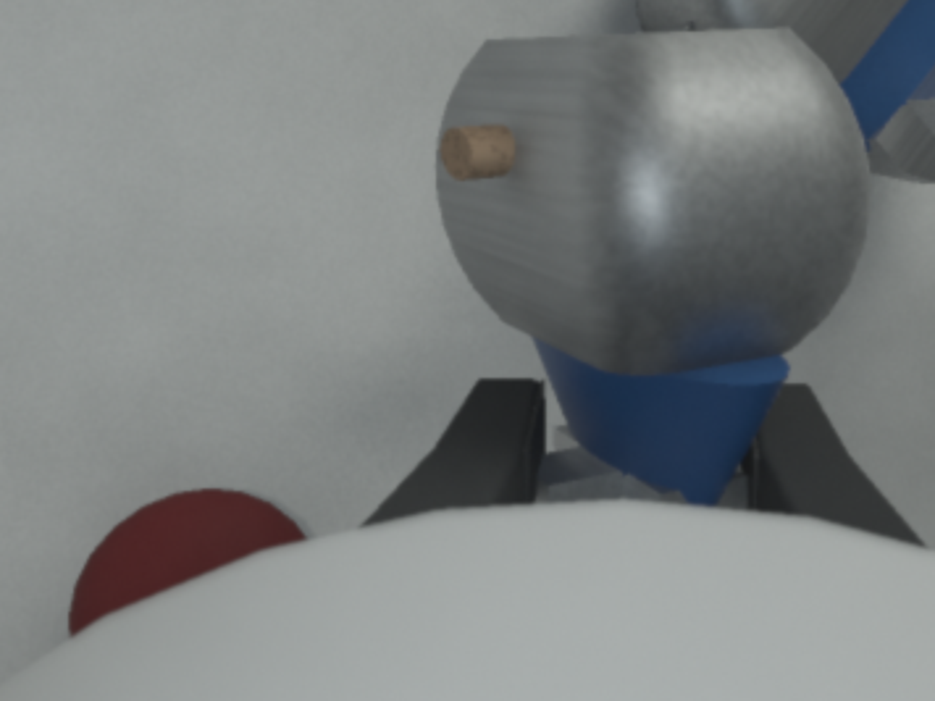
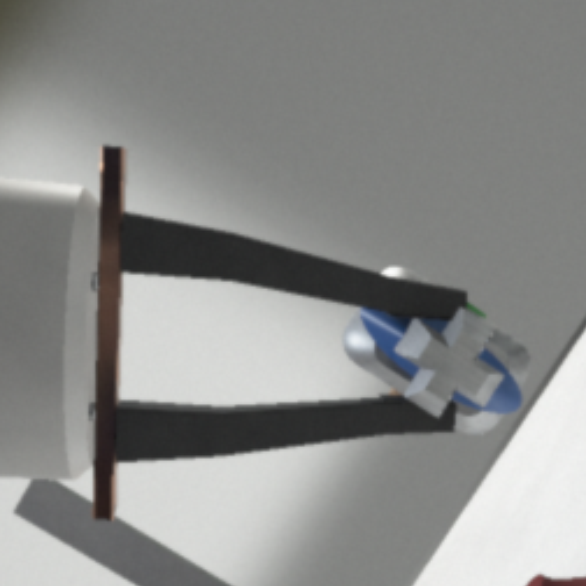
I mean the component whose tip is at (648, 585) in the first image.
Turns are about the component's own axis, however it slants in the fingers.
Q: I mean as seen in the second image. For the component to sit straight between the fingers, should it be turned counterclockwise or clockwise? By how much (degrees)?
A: Counterclockwise, 28 degrees
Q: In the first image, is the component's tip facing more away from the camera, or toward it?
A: Away
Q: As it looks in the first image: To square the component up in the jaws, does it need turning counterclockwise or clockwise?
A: Clockwise
